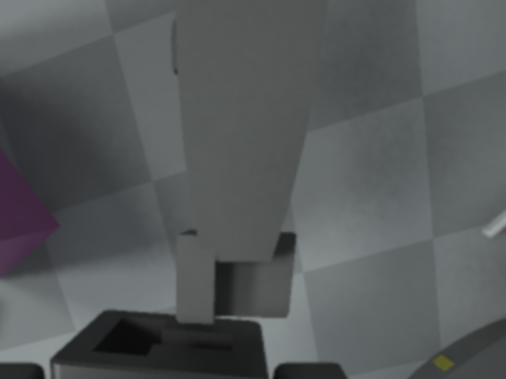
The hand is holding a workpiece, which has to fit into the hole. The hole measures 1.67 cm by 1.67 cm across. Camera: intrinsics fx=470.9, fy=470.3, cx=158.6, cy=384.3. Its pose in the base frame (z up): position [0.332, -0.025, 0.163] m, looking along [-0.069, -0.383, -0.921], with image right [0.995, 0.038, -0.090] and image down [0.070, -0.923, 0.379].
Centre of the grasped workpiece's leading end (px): (233, 313)
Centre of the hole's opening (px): (169, 337)
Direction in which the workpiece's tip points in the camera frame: [0.00, 0.94, 0.35]
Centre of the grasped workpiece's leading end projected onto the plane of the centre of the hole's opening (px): (232, 329)

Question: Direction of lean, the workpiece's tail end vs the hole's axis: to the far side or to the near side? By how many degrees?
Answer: Far side, 2°

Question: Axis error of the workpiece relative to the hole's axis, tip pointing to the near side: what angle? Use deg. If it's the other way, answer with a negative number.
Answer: 2

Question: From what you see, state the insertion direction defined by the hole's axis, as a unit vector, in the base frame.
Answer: [0.00, -1.00, -0.01]

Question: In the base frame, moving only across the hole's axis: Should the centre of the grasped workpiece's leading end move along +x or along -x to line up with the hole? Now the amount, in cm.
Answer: -x, 0.9 cm

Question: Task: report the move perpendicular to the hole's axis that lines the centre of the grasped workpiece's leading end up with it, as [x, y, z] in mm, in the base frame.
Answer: [-8.6, -0.1, 5.7]

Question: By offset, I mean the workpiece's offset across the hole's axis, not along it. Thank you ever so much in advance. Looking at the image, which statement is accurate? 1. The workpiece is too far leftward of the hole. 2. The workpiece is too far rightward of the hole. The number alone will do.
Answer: 2

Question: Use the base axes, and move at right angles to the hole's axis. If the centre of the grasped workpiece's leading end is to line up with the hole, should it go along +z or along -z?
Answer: +z

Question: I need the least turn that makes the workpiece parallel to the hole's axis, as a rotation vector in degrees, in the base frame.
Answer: [2, 0, -2]

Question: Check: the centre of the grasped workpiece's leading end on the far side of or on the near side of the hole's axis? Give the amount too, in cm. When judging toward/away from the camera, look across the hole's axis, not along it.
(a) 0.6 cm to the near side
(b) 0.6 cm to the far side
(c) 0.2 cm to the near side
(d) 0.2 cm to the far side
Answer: b

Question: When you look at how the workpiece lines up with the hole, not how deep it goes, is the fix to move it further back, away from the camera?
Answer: No
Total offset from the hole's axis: 1.0 cm
